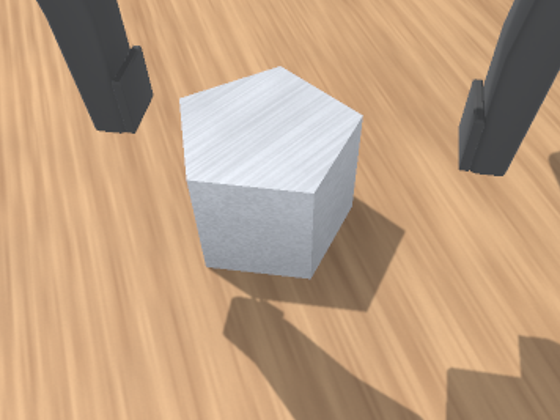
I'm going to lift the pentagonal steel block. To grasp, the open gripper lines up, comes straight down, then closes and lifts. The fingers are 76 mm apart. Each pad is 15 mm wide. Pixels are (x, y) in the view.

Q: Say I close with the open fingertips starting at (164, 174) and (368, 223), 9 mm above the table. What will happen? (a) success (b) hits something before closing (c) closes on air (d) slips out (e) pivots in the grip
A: a
